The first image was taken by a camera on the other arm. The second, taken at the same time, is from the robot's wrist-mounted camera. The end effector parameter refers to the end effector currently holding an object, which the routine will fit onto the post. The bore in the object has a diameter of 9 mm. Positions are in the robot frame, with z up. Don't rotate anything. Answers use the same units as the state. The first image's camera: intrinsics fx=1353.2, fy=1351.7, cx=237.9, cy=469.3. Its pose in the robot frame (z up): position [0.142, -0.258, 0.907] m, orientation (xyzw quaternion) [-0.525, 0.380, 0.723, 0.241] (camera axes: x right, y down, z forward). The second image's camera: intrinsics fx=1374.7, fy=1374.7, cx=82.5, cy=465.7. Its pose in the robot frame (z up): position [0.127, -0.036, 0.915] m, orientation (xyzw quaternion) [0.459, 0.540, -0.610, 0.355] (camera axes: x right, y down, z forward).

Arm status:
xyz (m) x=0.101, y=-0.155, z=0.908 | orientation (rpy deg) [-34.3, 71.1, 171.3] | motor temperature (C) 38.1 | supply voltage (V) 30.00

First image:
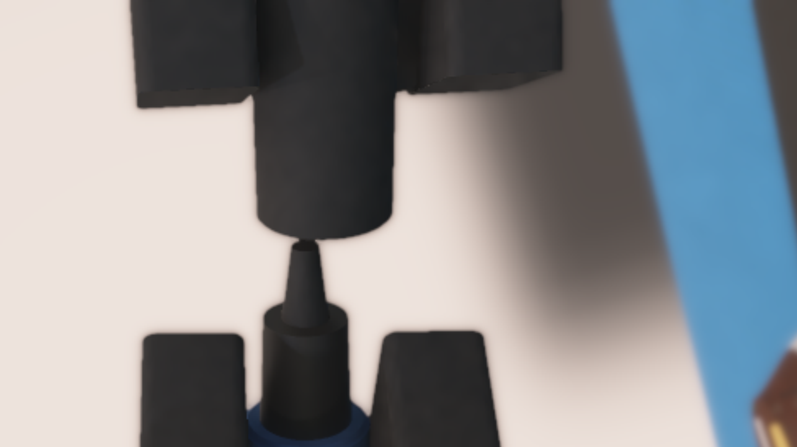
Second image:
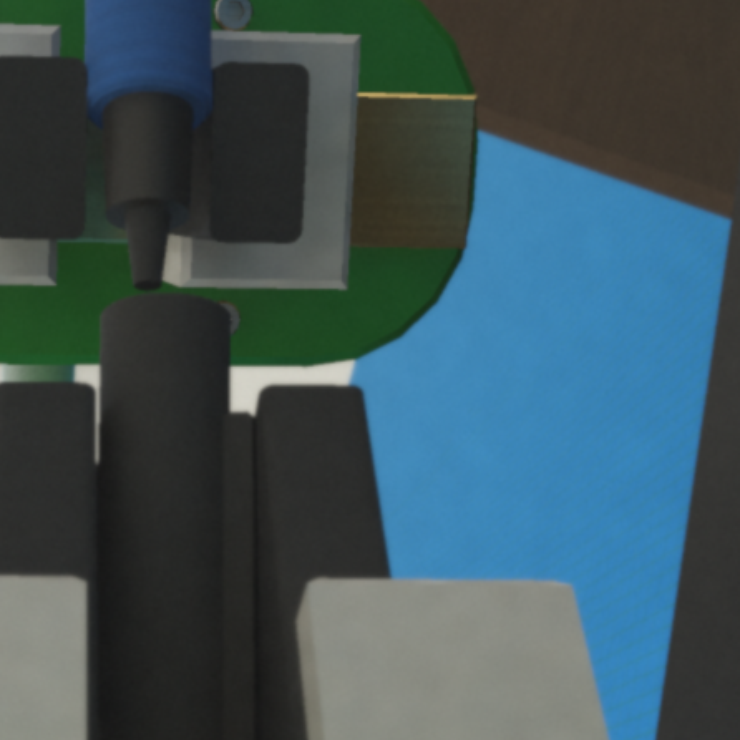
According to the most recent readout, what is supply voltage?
30.00 V

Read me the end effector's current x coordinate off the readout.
0.101 m

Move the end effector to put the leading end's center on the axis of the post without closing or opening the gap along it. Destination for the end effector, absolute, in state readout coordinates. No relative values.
x=0.102, y=-0.155, z=0.910
